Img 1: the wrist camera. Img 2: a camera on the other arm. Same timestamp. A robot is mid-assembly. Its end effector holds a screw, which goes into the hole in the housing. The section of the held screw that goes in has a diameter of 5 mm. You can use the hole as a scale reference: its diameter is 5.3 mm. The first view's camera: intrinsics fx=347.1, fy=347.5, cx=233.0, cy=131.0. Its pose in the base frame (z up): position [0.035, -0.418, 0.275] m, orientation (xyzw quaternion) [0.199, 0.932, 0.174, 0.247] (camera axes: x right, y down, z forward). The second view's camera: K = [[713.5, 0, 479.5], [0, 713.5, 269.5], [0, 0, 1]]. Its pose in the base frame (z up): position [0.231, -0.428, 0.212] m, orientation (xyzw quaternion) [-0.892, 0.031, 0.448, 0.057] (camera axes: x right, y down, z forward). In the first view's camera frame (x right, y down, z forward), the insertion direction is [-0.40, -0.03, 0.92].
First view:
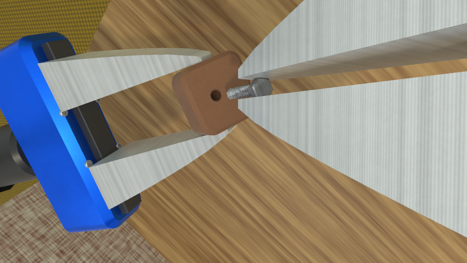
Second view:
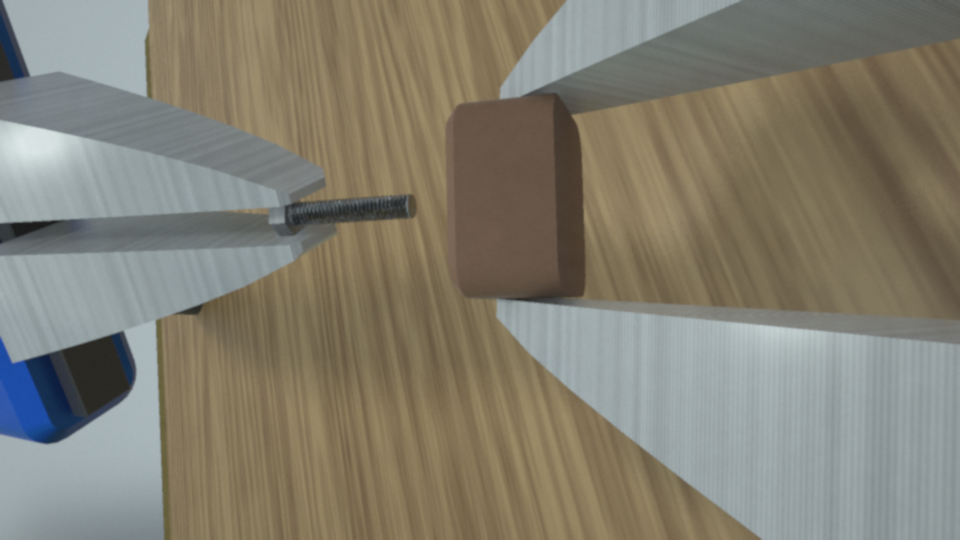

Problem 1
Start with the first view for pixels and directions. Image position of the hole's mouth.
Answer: (216, 95)

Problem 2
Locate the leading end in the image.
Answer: (231, 93)

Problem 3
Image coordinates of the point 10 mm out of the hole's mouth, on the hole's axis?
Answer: (224, 93)

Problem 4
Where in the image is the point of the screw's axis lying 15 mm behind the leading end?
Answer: (246, 91)

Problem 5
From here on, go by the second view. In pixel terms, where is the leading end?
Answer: (412, 206)

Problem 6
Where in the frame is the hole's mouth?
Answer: (465, 207)

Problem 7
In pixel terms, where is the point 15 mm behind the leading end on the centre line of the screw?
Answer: (342, 210)

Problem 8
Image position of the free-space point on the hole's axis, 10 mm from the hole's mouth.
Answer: (415, 210)

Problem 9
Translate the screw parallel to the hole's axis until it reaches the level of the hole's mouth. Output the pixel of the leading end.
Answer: (469, 202)

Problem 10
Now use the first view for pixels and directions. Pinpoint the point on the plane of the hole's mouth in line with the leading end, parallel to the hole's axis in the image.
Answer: (222, 95)

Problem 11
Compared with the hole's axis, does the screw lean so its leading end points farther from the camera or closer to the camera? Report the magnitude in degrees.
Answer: 0 degrees

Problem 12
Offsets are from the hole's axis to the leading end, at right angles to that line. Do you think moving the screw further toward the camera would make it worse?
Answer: No

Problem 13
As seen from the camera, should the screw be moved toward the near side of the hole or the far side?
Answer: near

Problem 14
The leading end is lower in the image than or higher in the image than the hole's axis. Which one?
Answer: Lower

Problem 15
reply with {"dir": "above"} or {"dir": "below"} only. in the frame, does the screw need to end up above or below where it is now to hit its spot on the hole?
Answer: {"dir": "above"}
